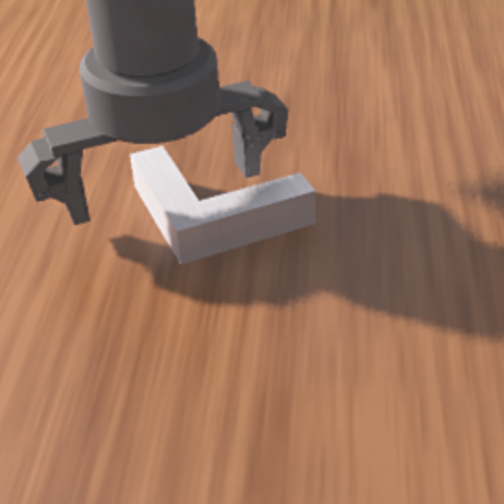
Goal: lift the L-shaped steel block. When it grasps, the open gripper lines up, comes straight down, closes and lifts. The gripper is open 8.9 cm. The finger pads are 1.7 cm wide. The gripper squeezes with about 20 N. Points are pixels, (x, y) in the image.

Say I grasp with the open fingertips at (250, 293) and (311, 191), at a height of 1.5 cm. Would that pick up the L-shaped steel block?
No.
